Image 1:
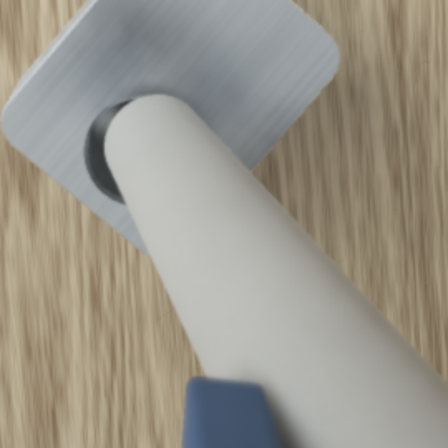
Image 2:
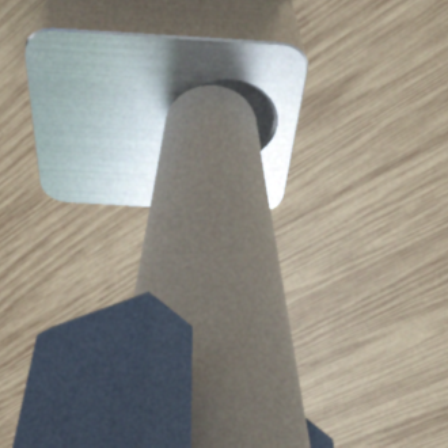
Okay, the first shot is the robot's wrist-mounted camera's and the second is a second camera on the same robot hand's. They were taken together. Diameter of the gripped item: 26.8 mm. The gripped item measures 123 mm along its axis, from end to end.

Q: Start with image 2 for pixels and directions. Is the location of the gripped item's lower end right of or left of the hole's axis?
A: left

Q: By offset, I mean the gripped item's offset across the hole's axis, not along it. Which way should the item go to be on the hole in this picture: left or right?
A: right

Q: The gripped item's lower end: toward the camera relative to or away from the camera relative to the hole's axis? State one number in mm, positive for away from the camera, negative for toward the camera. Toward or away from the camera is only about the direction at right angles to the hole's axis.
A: -0.8

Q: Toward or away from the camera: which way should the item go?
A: Away from the camera

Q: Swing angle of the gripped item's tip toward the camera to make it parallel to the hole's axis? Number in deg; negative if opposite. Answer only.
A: 12.3
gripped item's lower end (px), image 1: (154, 142)
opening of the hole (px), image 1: (140, 151)
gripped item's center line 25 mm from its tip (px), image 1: (183, 186)
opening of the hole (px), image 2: (226, 122)
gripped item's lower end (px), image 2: (210, 128)
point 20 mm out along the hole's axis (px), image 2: (228, 166)
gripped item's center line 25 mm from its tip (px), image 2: (210, 169)
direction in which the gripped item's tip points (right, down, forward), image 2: [0.01, -0.40, 0.92]
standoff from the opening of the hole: 3.9 mm
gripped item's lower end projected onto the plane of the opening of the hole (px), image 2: (210, 120)
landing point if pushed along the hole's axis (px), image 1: (152, 138)
